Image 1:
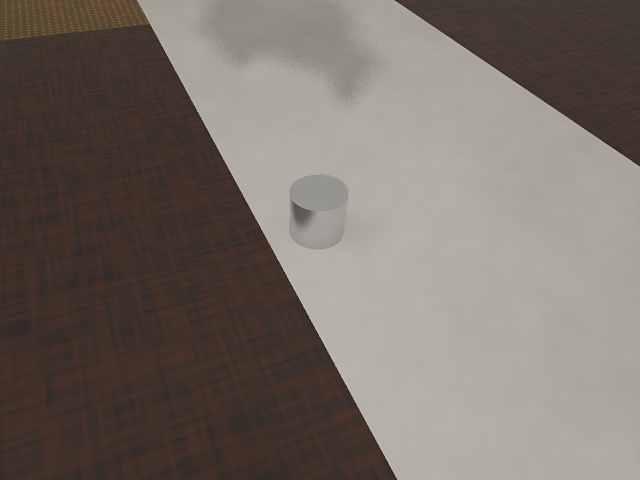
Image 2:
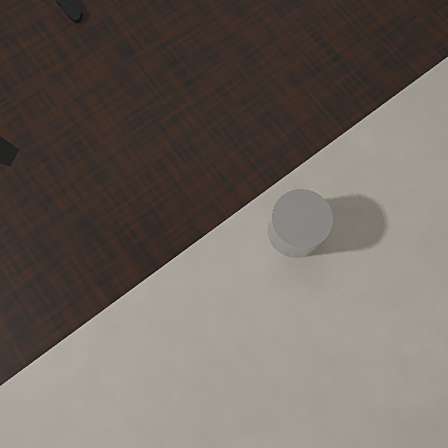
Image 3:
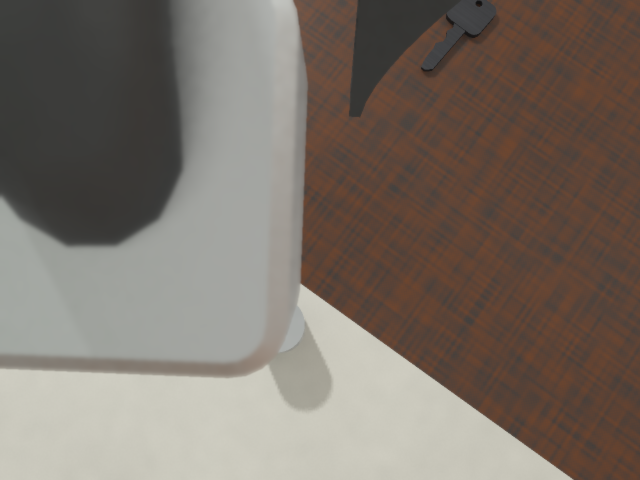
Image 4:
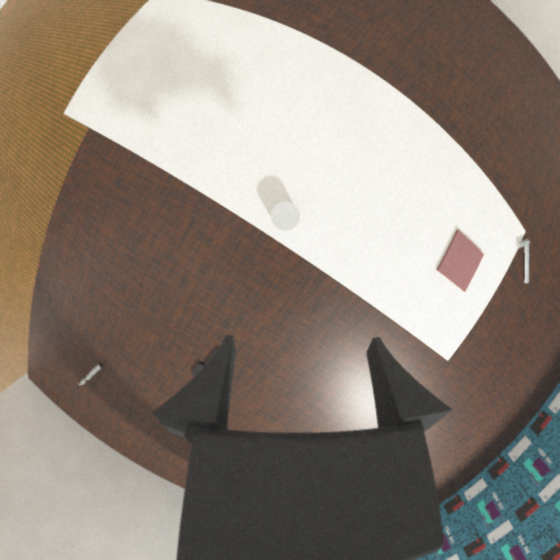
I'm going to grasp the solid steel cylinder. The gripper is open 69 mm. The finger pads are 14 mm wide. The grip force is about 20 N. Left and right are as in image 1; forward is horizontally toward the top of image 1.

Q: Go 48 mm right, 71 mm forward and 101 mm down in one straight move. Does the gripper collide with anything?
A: No
